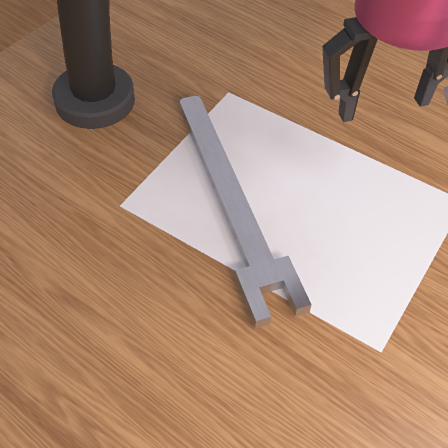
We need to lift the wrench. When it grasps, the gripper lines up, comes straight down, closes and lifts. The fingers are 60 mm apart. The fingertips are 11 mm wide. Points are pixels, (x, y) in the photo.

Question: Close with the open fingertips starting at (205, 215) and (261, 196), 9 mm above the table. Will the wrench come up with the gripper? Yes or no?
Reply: Yes
